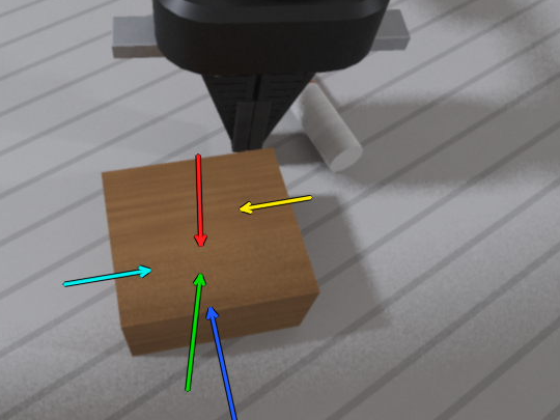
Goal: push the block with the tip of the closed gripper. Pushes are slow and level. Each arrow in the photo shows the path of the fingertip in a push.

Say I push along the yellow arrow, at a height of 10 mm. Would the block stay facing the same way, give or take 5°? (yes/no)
no
